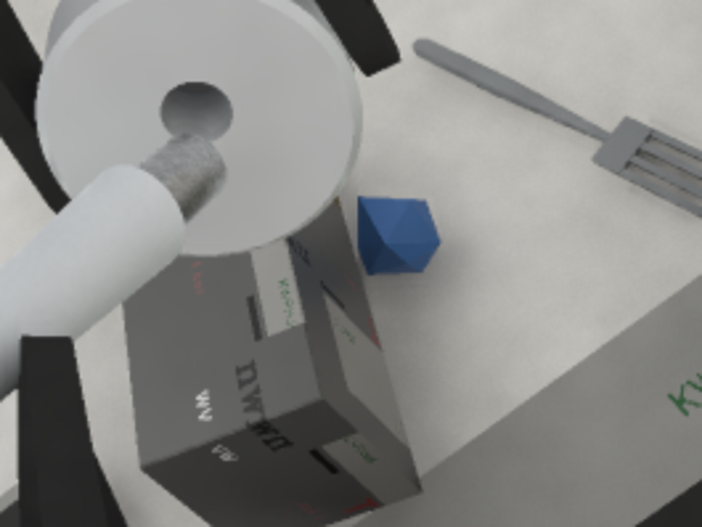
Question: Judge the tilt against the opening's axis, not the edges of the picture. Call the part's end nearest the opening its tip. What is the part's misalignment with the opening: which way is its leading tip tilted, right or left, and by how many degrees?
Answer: Right, 32 degrees
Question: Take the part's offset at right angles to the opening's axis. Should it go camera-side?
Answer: Yes.
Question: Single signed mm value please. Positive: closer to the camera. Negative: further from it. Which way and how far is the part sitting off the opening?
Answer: -1.5
